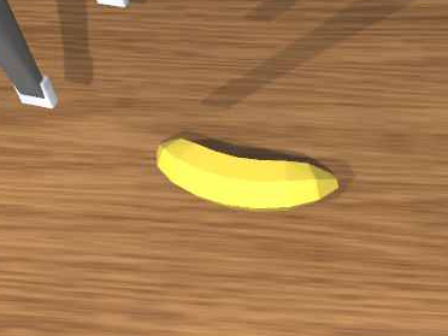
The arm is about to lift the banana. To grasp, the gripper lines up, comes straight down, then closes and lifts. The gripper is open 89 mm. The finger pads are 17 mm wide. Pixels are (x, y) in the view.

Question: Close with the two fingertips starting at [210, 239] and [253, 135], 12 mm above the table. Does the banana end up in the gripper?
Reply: Yes
